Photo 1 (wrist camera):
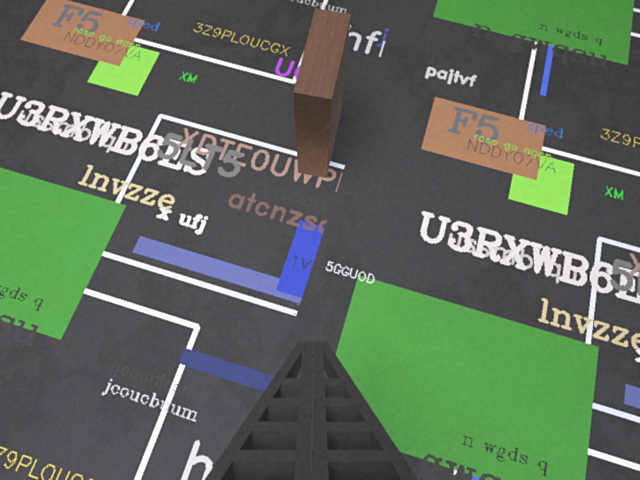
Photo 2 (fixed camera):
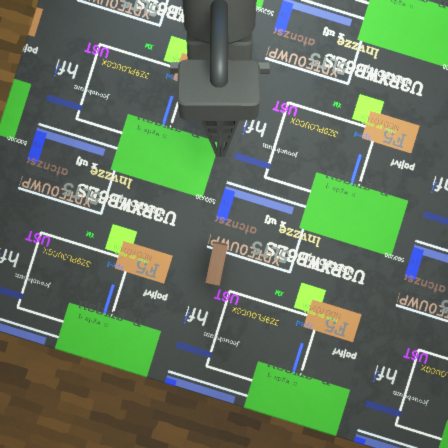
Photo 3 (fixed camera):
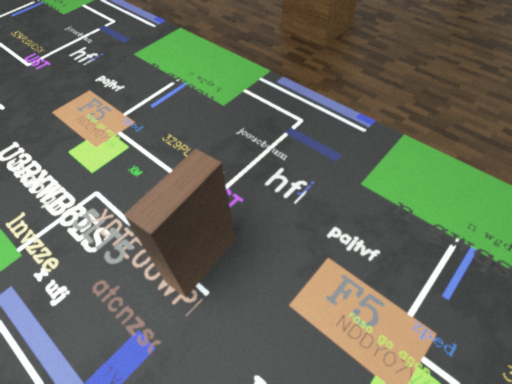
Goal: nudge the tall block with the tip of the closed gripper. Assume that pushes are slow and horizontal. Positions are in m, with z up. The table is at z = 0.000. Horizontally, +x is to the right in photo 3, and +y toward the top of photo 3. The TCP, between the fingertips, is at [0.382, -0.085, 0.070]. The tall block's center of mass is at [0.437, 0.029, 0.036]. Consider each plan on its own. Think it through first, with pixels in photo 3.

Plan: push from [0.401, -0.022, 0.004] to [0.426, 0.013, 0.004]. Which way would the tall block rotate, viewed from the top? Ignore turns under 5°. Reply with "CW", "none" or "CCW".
Center of mass: [190, 229]
Path: [121, 347] to [177, 283]
The line of the push goes through the center of mass.
That leaves almost no lever to turn it.
Answer: none

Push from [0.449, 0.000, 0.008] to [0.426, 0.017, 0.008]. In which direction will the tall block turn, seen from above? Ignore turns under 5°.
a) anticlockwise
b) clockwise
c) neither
Center of mass: [190, 229]
Path: [216, 301] to [178, 273]
Looking along the push, its line passes 0.017 m left of the center of mass.
Pushing on the left turns it clockwise.
Answer: b

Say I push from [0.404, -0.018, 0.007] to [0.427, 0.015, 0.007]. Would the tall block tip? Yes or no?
Center of mass: [190, 229]
Path: [127, 337] to [179, 277]
The push is 0.007 m up, and the edge of the base is 0.023 m past the center of mass.
Tipping takes table friction over about 3.3, and most tables have less.
Answer: No

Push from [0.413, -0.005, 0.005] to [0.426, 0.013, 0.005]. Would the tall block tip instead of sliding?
Center of mass: [190, 229]
Path: [150, 313] to [177, 282]
The push is 0.005 m up, and the edge of the base is 0.023 m past the center of mass.
Tipping takes table friction over about 4.6, and most tables have less.
Answer: No.
